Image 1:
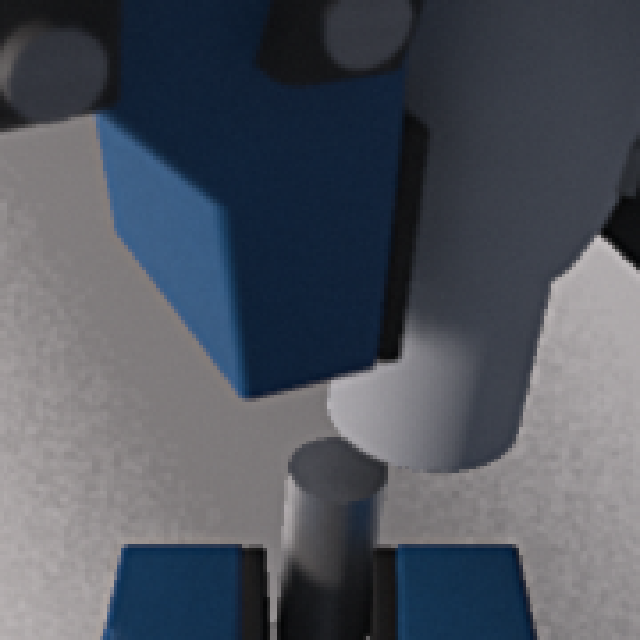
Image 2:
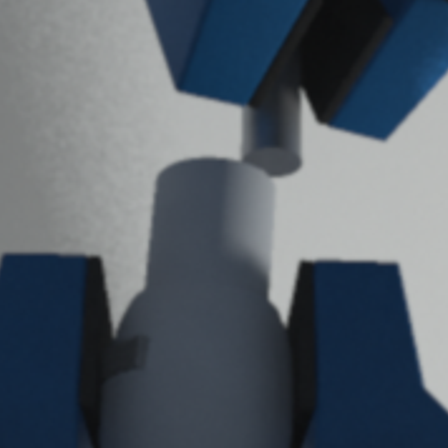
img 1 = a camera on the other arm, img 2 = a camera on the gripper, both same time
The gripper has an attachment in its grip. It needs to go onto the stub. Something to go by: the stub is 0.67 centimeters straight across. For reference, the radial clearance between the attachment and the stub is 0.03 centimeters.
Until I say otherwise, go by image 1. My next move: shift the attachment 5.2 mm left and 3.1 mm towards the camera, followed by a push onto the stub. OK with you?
No. Tilt the attachment's tail end 3° towards the camera, pivoting on its leading end. Then make that move, and push it straight on.

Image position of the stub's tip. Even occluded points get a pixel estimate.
[338, 469]

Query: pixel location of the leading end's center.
[422, 416]

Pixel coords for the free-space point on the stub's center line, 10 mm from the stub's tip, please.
[350, 349]

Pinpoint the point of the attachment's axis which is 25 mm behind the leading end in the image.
[484, 78]

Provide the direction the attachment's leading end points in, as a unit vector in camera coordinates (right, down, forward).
[-0.11, 0.70, 0.71]

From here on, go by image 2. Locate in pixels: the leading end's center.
[215, 184]

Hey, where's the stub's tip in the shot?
[271, 163]

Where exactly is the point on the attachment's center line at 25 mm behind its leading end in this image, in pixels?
[197, 405]

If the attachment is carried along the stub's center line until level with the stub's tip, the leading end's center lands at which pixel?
[216, 160]

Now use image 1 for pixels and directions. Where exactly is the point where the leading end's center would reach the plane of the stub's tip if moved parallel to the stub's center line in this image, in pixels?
[418, 450]

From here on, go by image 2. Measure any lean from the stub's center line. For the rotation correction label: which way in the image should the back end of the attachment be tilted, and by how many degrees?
Right, 3°
